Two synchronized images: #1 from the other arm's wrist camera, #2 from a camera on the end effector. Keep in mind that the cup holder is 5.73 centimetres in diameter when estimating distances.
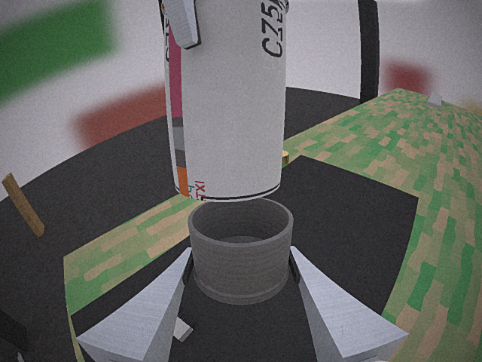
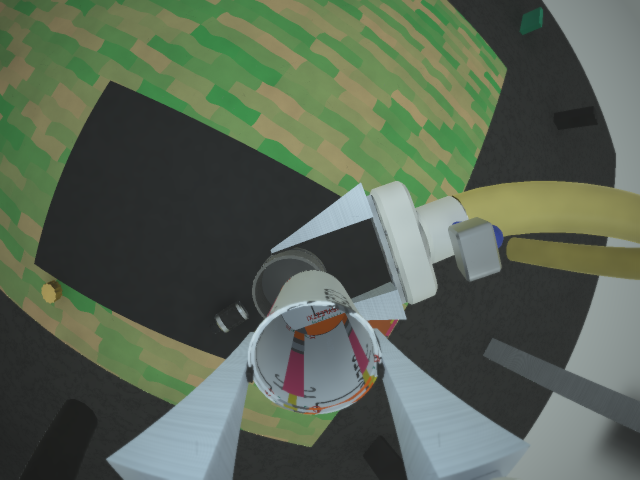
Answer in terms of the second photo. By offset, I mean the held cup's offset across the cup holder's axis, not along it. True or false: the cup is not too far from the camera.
True

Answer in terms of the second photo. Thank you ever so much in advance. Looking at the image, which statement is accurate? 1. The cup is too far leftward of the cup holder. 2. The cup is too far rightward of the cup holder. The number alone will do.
2

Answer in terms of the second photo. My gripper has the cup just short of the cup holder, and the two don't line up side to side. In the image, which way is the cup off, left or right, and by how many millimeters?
Right, 17.6 mm

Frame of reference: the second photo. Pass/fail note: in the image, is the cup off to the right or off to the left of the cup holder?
Off to the right
